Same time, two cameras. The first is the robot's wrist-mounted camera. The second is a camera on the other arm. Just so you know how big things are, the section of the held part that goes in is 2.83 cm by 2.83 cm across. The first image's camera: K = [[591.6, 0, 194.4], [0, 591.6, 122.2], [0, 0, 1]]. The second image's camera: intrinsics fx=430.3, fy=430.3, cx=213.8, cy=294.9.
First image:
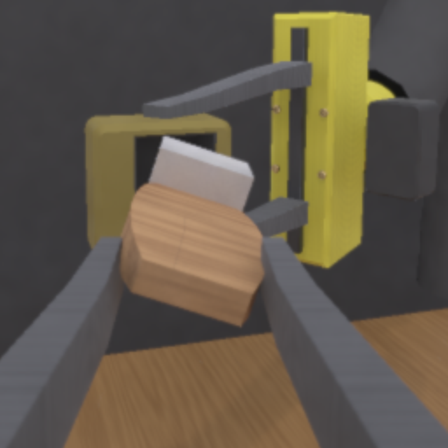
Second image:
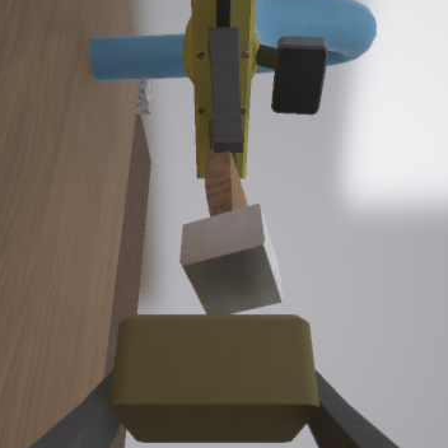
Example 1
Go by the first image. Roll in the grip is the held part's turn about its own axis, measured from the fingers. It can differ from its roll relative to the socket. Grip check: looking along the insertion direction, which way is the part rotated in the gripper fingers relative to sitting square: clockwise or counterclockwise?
Clockwise
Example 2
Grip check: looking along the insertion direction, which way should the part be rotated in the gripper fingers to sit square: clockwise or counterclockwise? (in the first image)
Counterclockwise
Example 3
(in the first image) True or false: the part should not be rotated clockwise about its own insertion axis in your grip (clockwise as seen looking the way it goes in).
True
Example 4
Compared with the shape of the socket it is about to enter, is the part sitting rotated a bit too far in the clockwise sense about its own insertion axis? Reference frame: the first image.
Yes
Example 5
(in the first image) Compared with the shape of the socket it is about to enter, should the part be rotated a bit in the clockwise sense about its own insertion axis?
No
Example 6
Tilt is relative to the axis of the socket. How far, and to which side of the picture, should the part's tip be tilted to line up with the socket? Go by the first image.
16.3° to the left
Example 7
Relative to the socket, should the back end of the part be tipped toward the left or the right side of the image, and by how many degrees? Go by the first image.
Toward the right side, 16.3 degrees
